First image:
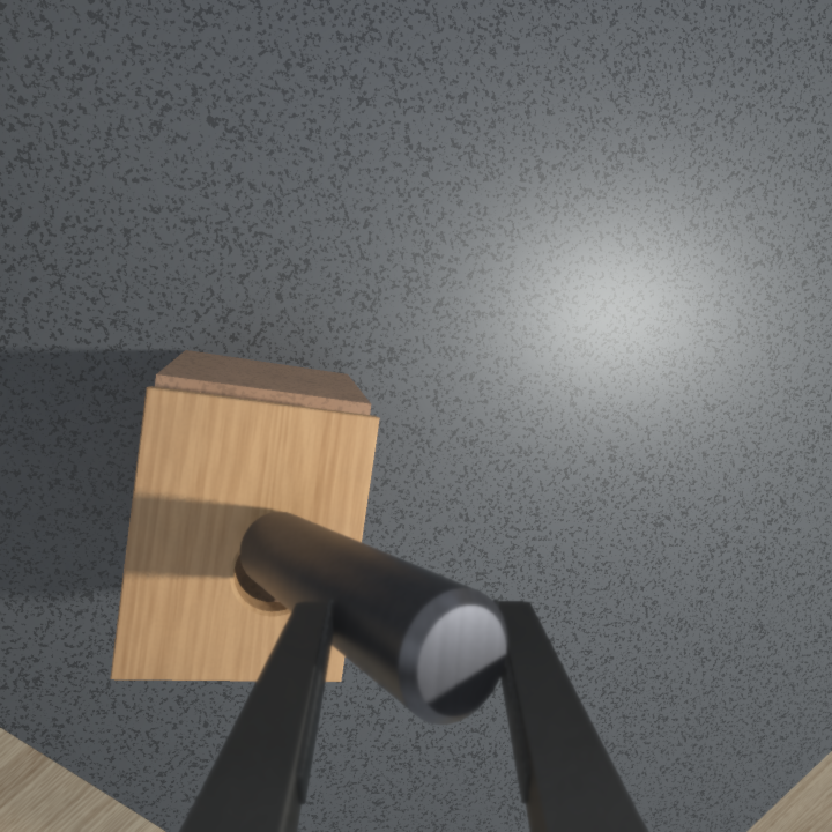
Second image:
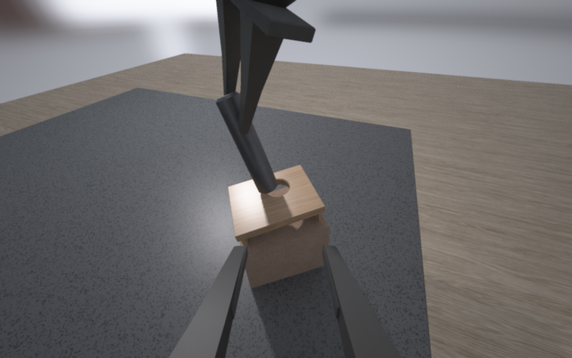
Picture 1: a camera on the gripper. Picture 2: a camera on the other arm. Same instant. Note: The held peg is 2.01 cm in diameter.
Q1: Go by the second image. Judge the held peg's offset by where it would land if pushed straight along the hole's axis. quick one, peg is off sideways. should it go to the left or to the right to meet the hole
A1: to the right
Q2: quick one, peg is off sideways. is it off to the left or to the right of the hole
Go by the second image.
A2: to the left
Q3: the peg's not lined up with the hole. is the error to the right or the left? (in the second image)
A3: to the left
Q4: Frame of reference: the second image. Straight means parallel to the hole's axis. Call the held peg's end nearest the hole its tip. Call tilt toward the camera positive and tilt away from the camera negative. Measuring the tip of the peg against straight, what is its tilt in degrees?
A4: +15.4°
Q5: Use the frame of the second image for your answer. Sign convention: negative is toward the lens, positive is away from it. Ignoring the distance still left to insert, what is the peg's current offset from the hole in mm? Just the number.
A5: -2.4
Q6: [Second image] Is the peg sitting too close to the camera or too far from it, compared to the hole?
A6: Too close
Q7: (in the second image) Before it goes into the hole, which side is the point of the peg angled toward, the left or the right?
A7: It's angled toward the right.
